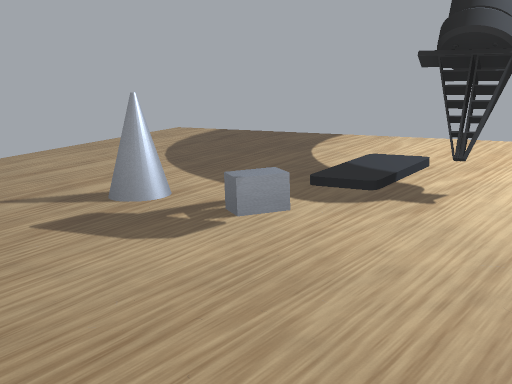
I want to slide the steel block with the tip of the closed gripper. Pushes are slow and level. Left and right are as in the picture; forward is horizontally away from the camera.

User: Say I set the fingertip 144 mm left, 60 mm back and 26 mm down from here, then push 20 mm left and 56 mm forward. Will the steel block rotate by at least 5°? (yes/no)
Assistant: yes
